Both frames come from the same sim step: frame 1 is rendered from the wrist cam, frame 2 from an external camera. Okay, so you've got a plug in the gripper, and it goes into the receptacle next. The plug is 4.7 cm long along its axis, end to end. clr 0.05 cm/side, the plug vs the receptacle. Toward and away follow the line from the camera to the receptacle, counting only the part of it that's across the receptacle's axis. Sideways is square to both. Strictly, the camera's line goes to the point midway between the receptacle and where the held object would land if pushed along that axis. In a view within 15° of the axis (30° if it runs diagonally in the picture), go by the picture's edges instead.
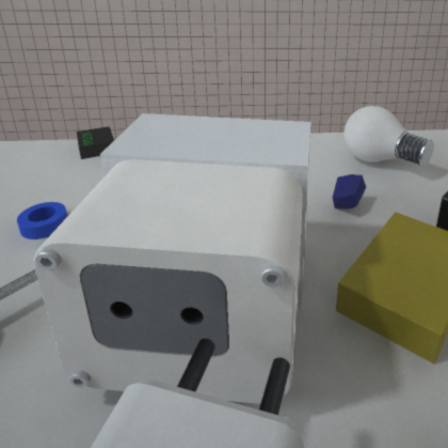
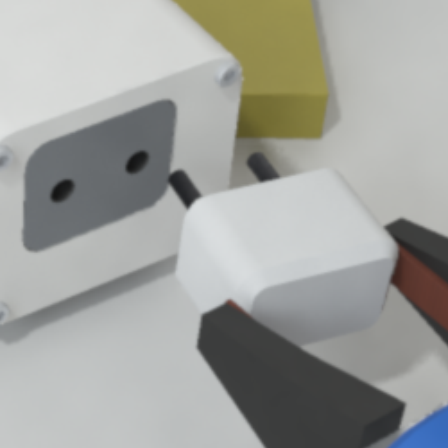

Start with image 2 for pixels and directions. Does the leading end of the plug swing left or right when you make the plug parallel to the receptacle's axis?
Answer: left
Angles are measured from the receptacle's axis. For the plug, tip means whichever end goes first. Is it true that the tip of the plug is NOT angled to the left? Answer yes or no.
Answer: yes
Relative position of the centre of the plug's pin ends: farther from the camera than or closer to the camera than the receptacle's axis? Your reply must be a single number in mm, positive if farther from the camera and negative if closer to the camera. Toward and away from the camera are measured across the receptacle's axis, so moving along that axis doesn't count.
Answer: 15.9
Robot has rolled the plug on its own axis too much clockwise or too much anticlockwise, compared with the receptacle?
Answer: clockwise
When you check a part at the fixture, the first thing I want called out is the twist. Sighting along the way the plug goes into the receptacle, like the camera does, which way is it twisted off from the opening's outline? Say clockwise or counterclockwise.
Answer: clockwise
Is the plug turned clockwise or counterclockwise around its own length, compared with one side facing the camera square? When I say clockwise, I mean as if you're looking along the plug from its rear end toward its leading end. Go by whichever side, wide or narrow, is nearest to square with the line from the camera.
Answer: clockwise
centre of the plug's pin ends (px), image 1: (244, 352)
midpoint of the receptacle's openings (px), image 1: (156, 313)
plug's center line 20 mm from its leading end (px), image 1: (212, 438)
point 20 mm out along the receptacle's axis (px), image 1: (123, 386)
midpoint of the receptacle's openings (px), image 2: (100, 176)
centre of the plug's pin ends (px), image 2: (215, 167)
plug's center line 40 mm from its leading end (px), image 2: (302, 287)
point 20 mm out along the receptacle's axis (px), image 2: (152, 231)
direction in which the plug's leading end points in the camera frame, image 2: [-0.38, -0.66, 0.65]
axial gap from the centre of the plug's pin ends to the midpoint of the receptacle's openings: 7.9 mm
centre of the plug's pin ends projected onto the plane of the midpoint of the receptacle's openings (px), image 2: (194, 146)
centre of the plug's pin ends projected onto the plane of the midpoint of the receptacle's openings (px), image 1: (249, 325)
